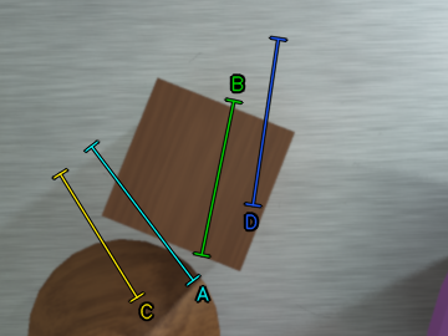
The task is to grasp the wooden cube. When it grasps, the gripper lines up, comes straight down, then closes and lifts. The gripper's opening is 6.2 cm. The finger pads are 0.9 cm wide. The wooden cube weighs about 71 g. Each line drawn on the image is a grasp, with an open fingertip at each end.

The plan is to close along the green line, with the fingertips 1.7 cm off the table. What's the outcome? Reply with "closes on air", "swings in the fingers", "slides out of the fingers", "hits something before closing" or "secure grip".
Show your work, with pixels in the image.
Open fingertips: (201, 254) and (233, 101)
Way in: clear.
The fingers overlap it by 3.2 cm from their tips.
Width at the pads: 5.2 cm
Once gripped, the pads press on it about 10° from head-on.
Weight: about 71 g
Center of mass: (205, 170), 0.5 cm horizontally from the middle of where it's gripped
The pads can hold that.
Answer: secure grip
